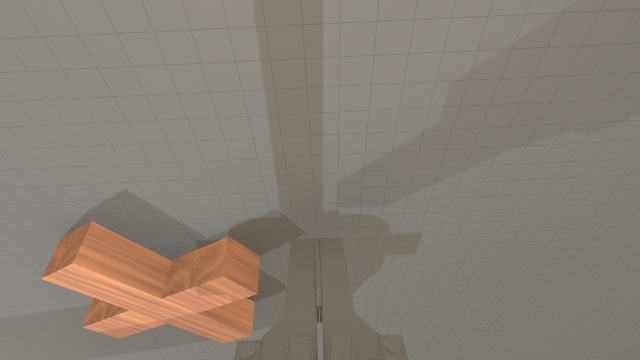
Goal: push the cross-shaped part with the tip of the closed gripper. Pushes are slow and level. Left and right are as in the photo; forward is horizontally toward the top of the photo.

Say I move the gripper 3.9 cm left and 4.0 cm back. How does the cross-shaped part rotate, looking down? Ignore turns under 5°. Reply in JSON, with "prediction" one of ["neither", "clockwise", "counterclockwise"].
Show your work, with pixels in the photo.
The push goes from (316, 249) to (233, 296).
In the photo, it goes mostly left.
The center of mass is at (168, 292). Projected to the push's height, it's at (166, 303).
The push's line passes below the center of mass.
Pushing left, below the center of mass, turns it clockwise.
Answer: {"prediction": "clockwise"}

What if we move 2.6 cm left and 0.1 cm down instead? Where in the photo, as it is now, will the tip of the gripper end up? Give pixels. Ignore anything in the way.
(249, 249)

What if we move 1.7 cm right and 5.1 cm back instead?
(353, 302)

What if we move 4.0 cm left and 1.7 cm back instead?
(219, 273)

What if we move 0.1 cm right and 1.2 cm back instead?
(318, 264)

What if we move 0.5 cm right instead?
(331, 248)
